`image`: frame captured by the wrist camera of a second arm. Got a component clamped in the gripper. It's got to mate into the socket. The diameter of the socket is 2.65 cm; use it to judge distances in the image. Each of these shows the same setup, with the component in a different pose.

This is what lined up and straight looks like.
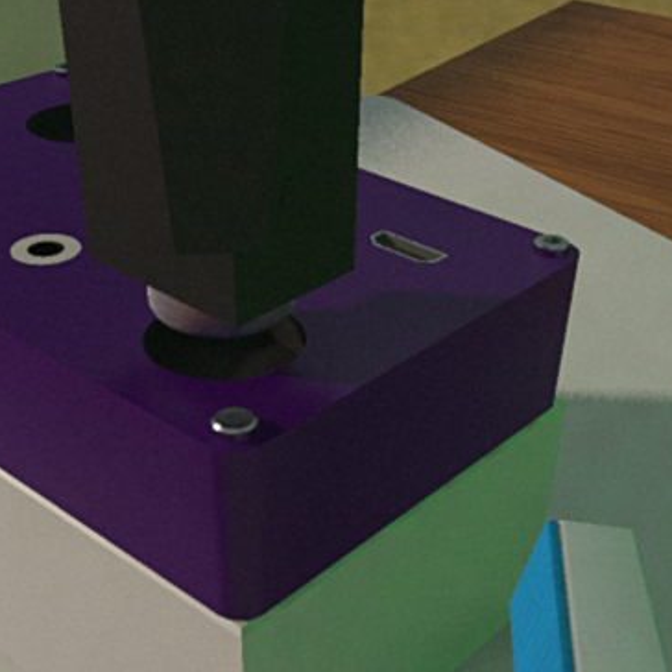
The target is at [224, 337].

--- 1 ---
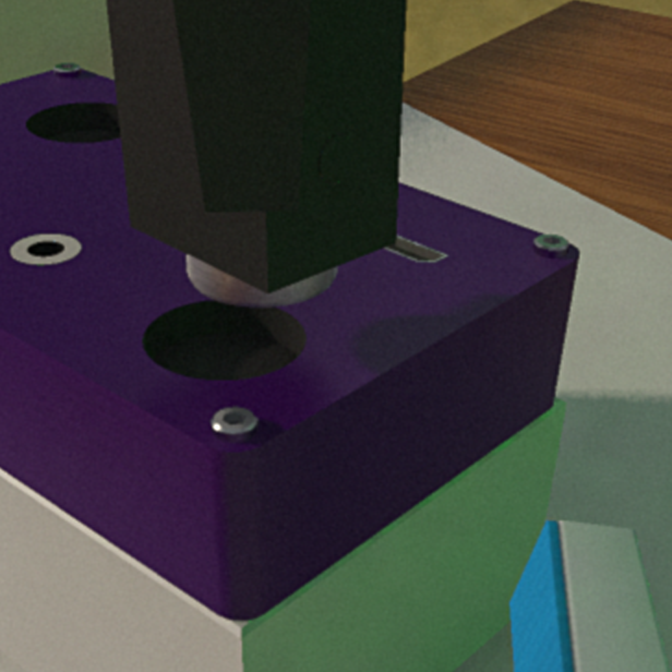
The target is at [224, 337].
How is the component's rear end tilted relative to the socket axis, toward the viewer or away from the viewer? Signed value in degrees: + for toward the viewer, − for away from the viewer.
-2

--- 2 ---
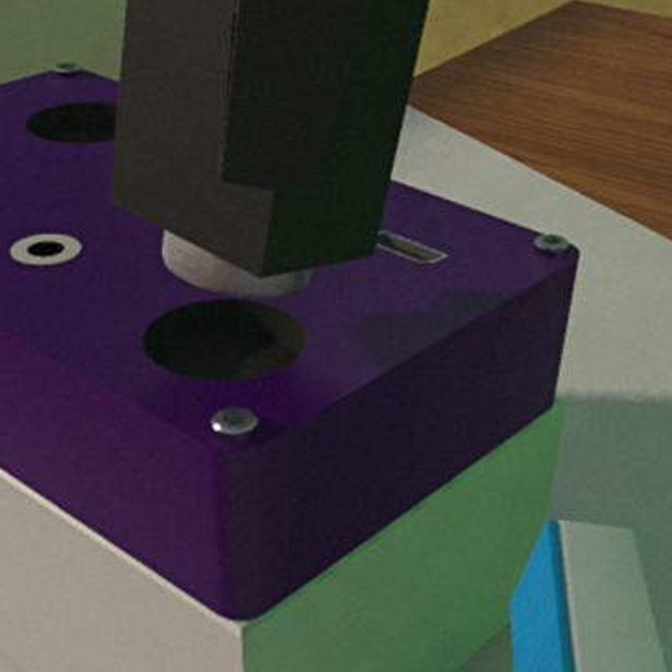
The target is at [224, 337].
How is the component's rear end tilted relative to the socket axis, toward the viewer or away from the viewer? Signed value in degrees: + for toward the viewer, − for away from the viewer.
-6

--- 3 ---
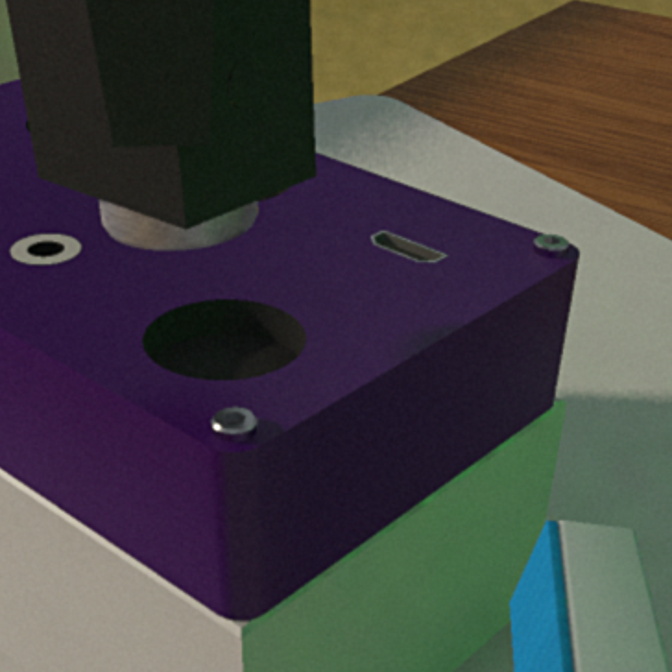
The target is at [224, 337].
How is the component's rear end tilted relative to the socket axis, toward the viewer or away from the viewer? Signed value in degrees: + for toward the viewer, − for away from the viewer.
-3

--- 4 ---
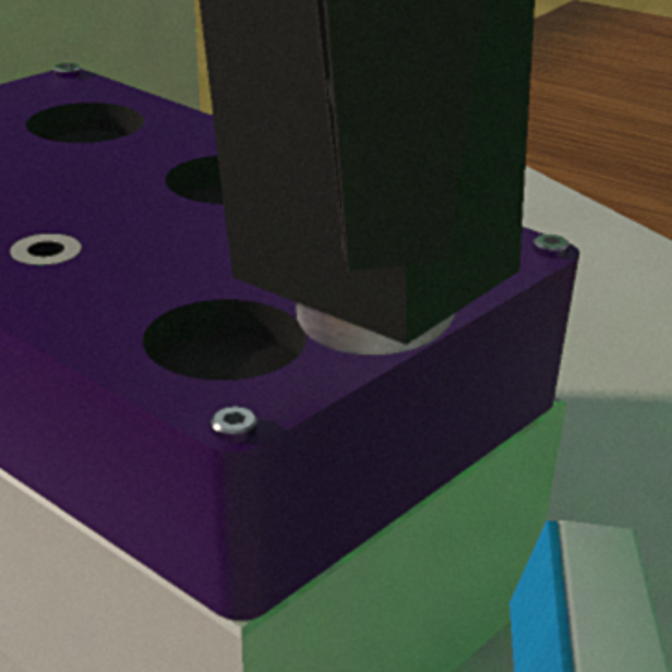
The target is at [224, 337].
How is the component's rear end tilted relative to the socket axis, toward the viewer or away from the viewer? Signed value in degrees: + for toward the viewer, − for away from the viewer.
0

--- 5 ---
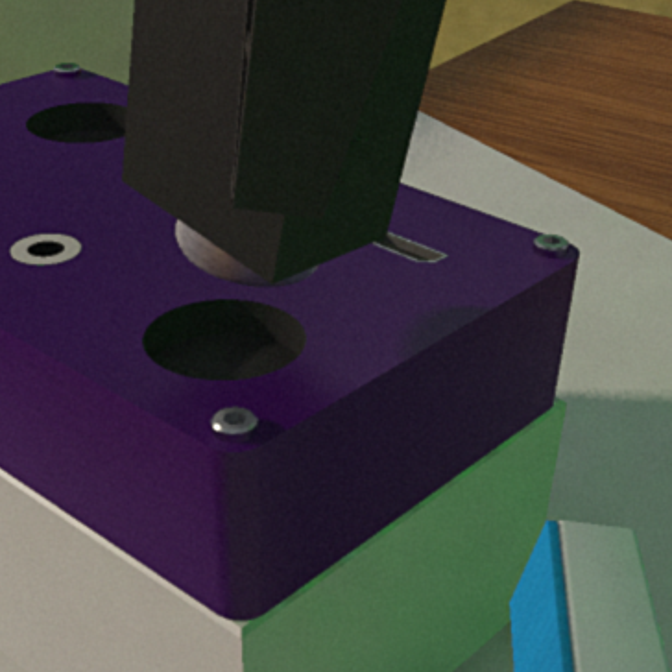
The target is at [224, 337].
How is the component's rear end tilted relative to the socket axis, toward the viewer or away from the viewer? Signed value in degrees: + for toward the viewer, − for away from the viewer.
6

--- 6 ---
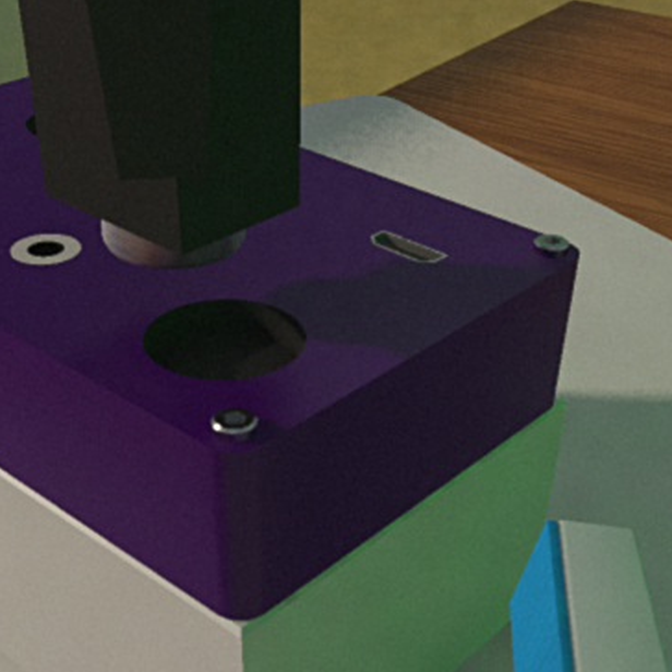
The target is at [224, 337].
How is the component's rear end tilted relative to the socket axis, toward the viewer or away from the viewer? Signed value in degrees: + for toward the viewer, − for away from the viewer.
0

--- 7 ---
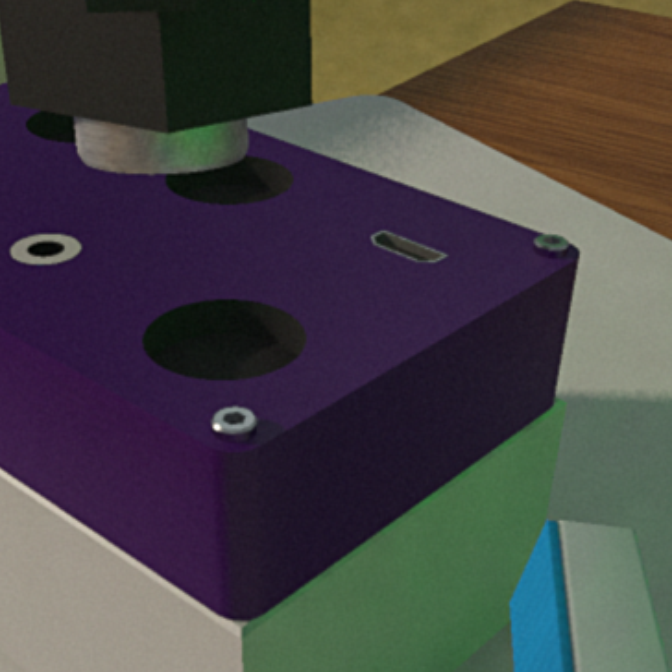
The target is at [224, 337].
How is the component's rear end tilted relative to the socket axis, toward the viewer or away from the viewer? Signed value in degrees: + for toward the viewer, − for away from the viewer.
-9
